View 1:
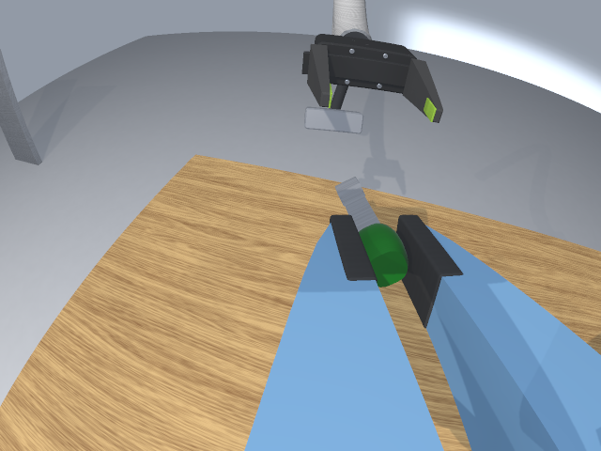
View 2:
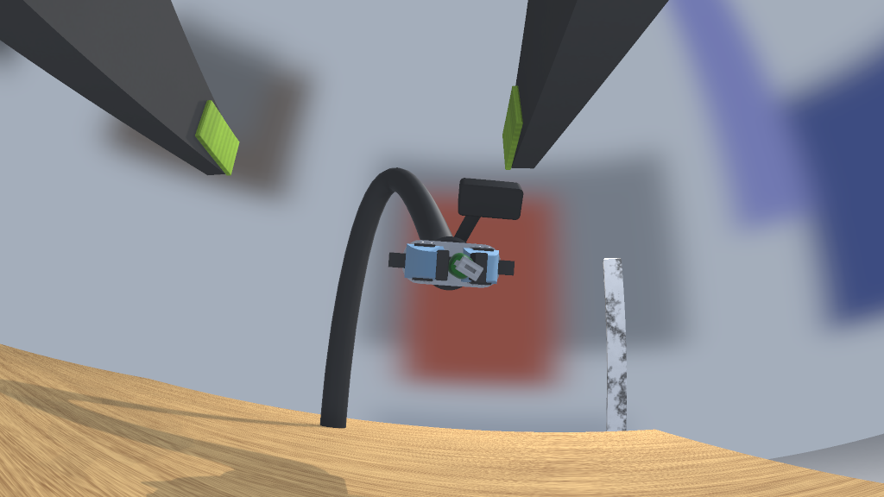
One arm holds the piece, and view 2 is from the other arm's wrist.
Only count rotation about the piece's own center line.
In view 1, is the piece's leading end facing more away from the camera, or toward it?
Away

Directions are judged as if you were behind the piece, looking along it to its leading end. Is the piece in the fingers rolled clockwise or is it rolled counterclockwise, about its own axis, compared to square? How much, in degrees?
Counterclockwise, 28°
